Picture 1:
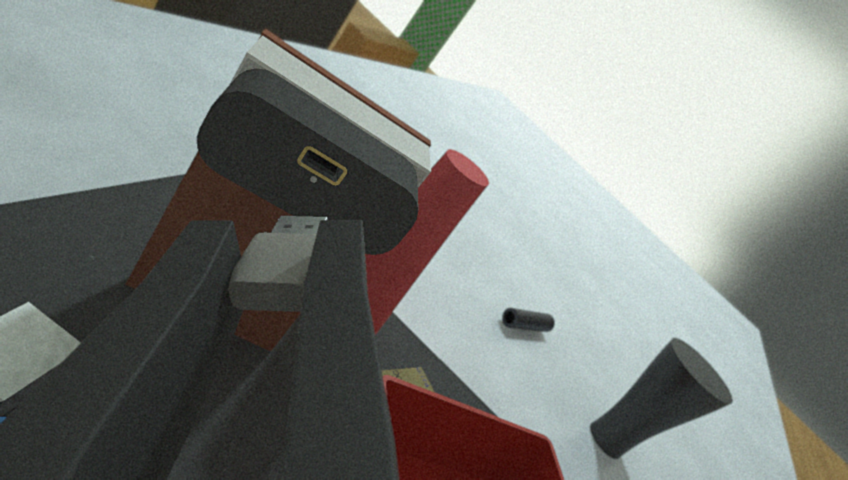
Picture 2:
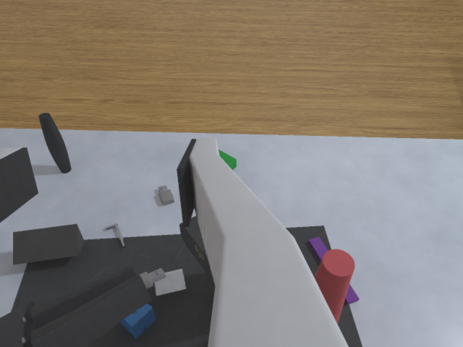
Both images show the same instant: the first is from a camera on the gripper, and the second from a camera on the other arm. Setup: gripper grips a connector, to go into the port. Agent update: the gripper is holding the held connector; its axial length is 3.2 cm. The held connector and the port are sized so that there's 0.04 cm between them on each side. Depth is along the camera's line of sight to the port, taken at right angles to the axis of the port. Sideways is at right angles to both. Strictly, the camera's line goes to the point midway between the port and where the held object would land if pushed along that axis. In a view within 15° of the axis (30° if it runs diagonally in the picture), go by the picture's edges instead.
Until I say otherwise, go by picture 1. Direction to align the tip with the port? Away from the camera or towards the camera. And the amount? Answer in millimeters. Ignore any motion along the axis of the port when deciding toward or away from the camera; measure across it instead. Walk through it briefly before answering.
Picture 1: tip at (304, 223), port at (322, 166)
Picture 2: tip at (163, 272), port at (199, 252)
Let g be the gap along the axis, d the offset away from picture 1's camera, and s the offset to the right in picture 1
s ≈ 0.0 mm
In picture 1 it looks 15.5 mm out along the axis: 0.45 g + 0.89 d = 15.5
In picture 2 it looks 33.3 mm out along the axis: 0.97 g + 0.18 d - 0.18 s = 33.3
Solving: g = 34.3 mm, d = 0.1 mm
Answer: 0.1 mm towards
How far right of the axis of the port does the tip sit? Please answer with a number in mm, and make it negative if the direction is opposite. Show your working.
Tip at (304, 223), port at (322, 166)
Gap along the axis ≈ 34.4 mm
Pushed straight in, it lands at (322, 166)
Its miss has a component of 0.0 px left
Scale that way ≈ 3.31 px/mm
Offset = 0.0 / 3.31 = 0.0 mm
Answer: 0.0
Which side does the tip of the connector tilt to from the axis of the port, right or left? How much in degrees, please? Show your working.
Tip at (304, 223)
30 mm back along its center line: (270, 290)
If it were straight, that would be at (282, 297)
The difference has a component of 13.1 px left
At about 4.86 px/mm, that's 13.1 / 4.86 = 2.7 mm
Its tail end leans asin(2.7 / 30) = 5° that way, so its tip points right
Answer: 5° right
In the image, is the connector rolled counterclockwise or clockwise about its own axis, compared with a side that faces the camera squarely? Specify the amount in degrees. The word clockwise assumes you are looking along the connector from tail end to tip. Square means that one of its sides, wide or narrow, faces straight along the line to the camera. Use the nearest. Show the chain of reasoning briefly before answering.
Across its tip, its midline runs from (281, 223) to (328, 224)
Square to the camera, that would run from (283, 213) to (326, 234)
So it's rolled about 29° counterclockwise
Answer: 29° counterclockwise
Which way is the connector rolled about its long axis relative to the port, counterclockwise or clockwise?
counterclockwise
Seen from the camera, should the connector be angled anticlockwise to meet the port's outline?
No
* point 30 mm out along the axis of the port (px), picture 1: (307, 215)
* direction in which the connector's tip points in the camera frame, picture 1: [0.05, -0.49, 0.87]
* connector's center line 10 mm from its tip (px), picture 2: (152, 277)
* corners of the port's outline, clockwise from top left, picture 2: (195, 245), (203, 256), (203, 259), (195, 249)
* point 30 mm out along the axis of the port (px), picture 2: (168, 269)
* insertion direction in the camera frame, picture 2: [0.82, -0.39, 0.41]
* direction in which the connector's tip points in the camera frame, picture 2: [0.87, -0.33, 0.36]
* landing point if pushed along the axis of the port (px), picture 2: (199, 252)
